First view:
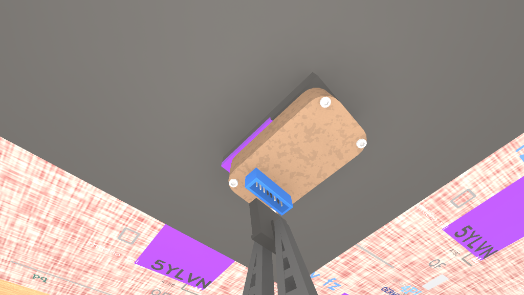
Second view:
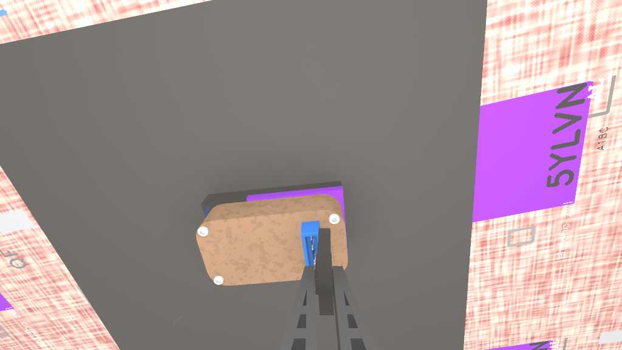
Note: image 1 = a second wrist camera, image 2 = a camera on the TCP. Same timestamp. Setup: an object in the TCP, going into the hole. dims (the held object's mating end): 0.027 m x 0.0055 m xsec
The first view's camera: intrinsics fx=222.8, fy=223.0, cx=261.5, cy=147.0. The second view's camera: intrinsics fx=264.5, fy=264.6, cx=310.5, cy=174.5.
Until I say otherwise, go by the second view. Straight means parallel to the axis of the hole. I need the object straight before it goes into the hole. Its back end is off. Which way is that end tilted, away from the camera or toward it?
Toward the camera.
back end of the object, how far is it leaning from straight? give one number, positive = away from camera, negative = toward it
-5°
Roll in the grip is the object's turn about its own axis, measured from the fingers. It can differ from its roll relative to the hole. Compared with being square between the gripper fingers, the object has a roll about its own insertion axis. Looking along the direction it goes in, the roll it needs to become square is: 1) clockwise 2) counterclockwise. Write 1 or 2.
1
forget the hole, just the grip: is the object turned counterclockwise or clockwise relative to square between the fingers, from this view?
counterclockwise
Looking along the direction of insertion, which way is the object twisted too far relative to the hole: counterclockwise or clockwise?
clockwise
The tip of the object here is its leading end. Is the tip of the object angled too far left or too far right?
Too far right
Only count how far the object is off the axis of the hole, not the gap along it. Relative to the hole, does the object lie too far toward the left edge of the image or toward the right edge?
It lies too far toward the right edge.
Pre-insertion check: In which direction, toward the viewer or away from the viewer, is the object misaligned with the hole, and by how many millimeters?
Toward the viewer, 5.6 mm
